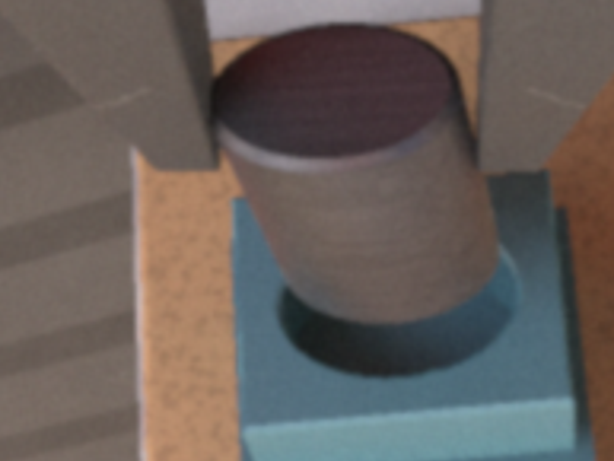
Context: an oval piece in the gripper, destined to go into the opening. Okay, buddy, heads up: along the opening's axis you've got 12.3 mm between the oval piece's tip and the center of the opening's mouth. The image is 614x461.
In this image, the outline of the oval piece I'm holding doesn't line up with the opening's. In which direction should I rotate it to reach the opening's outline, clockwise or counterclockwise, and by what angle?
Counterclockwise, 4°.
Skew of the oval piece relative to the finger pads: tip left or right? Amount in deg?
Right, 7°
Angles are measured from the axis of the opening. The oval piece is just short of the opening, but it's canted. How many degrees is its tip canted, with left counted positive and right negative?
-4°
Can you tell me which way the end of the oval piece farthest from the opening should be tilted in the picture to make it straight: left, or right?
Right
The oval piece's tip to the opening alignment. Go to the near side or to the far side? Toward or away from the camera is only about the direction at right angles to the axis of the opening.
Far side
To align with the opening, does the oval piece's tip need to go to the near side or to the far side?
Far side
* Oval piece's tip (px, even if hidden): [391, 259]
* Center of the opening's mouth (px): [398, 296]
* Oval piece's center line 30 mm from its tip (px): [339, 113]
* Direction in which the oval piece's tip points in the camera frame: [0.13, 0.37, 0.92]
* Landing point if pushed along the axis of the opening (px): [400, 309]
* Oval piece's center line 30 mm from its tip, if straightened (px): [364, 111]
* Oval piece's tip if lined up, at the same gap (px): [389, 246]
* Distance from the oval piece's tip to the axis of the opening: 1.3 mm
